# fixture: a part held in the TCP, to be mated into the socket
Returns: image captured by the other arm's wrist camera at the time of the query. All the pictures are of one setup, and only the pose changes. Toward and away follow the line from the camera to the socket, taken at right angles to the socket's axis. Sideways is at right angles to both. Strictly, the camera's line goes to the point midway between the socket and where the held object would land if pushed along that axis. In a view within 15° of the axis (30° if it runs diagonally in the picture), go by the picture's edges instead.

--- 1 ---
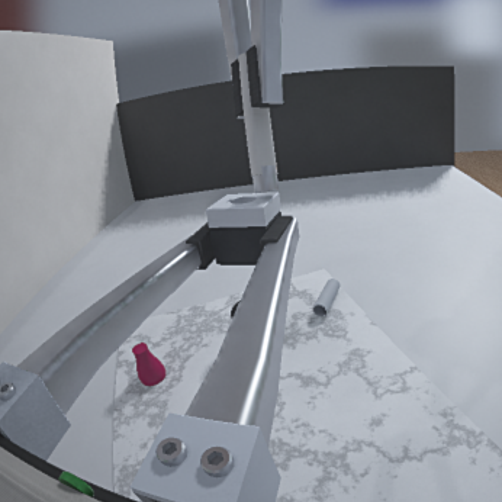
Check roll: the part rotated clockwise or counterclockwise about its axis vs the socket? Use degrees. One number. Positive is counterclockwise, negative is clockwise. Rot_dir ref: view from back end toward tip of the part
-28
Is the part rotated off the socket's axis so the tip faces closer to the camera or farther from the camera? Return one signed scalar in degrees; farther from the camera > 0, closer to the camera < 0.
-16
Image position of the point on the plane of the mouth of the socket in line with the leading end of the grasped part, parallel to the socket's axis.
[268, 196]

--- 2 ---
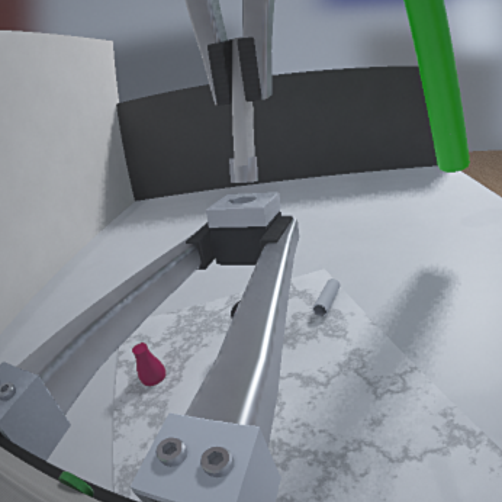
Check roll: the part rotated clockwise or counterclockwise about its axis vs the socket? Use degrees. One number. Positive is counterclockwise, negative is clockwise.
0
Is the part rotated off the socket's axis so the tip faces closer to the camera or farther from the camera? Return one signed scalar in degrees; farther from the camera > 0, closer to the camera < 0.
-9
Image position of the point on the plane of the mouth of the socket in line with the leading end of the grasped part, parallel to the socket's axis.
[248, 198]
